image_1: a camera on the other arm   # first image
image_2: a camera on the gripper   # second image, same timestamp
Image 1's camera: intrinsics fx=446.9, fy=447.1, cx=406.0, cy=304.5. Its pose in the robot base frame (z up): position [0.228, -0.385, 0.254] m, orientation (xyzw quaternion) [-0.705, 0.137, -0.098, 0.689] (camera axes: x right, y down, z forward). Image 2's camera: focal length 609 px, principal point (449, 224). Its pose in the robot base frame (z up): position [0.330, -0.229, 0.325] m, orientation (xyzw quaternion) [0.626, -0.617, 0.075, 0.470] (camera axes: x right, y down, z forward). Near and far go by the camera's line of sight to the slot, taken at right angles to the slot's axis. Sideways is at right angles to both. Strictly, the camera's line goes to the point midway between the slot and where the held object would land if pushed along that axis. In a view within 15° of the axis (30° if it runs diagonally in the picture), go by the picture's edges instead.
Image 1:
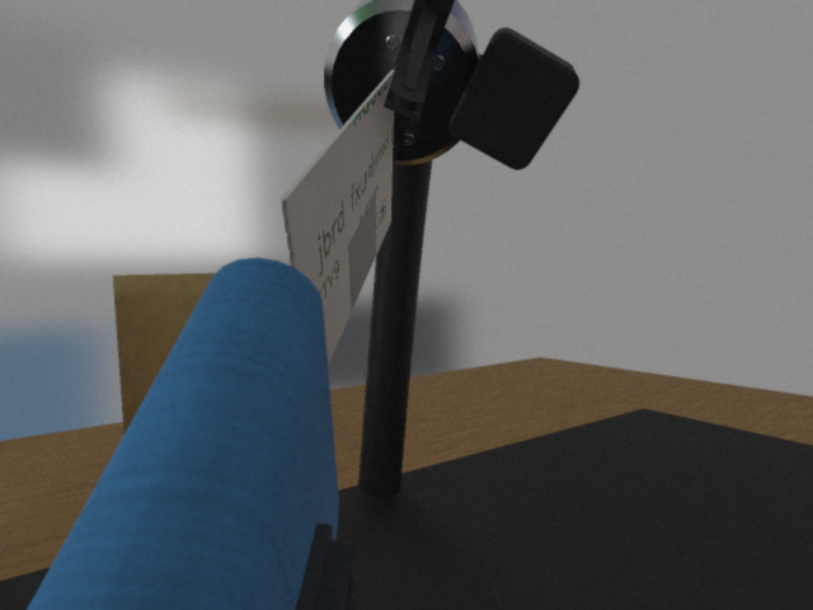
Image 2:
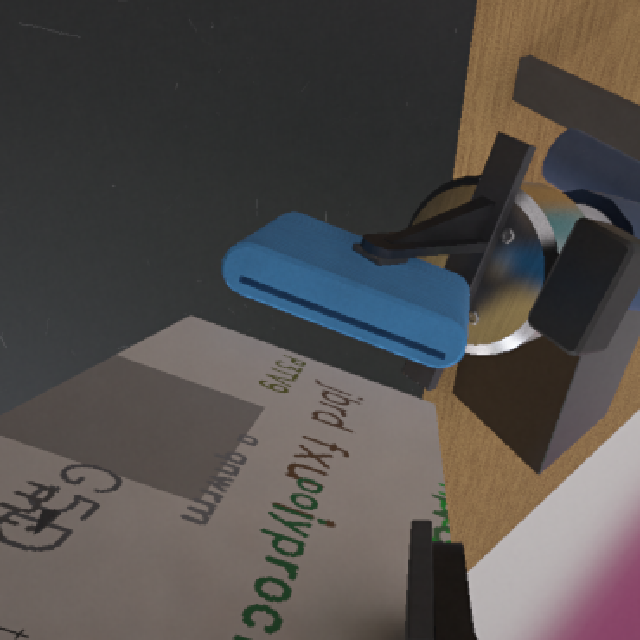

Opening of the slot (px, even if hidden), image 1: (273, 417)
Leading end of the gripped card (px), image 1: (300, 317)
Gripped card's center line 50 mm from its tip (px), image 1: (364, 203)
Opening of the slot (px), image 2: (342, 317)
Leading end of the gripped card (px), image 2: (314, 362)
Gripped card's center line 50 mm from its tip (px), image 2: (252, 466)
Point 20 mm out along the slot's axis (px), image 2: (322, 351)
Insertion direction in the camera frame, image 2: [0.05, -0.22, 0.97]
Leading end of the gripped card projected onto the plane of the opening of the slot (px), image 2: (341, 317)
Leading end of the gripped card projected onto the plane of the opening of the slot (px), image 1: (273, 419)
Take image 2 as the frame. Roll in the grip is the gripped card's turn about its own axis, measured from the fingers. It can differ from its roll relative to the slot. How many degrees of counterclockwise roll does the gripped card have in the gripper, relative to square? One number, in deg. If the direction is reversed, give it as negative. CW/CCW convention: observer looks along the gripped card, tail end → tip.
-18
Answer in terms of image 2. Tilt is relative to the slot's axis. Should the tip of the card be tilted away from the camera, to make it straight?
No
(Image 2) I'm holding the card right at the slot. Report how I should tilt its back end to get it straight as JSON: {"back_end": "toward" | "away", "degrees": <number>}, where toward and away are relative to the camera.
{"back_end": "away", "degrees": 12}
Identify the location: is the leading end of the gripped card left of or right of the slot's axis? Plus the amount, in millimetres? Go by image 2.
Left, 0.3 mm
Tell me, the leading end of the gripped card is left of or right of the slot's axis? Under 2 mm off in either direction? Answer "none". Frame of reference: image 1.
none
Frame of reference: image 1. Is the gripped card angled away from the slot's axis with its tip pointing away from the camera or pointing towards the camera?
Away
